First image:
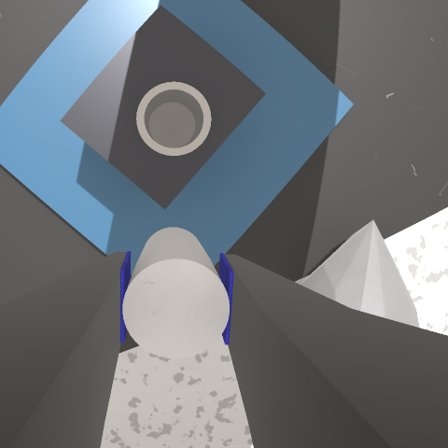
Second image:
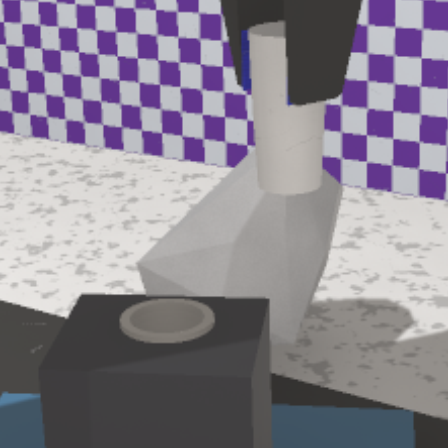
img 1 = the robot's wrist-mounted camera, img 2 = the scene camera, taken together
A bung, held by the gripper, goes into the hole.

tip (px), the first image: (173, 257)
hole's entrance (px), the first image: (173, 118)
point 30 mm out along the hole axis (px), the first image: (175, 111)
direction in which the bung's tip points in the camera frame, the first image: [0.02, -0.16, 0.99]
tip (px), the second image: (289, 184)
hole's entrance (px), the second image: (167, 317)
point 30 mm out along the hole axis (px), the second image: (161, 217)
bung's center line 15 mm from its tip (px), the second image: (288, 134)
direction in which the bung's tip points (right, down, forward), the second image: [0.06, 0.94, 0.35]
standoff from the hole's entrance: 30.8 mm
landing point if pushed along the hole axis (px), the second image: (290, 282)
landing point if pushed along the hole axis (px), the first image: (171, 236)
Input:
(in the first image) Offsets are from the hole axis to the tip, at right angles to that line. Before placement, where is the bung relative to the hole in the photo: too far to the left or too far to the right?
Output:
It's too far to the left.
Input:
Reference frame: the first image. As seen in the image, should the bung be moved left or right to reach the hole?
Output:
Right
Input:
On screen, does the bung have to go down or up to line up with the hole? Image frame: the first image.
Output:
Up
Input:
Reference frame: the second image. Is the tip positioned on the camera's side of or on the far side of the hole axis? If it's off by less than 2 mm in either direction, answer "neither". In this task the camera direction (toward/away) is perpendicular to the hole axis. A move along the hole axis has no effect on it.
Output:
far side
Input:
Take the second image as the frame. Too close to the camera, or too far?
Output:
Too far.
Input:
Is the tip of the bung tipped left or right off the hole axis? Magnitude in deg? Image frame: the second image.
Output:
0°
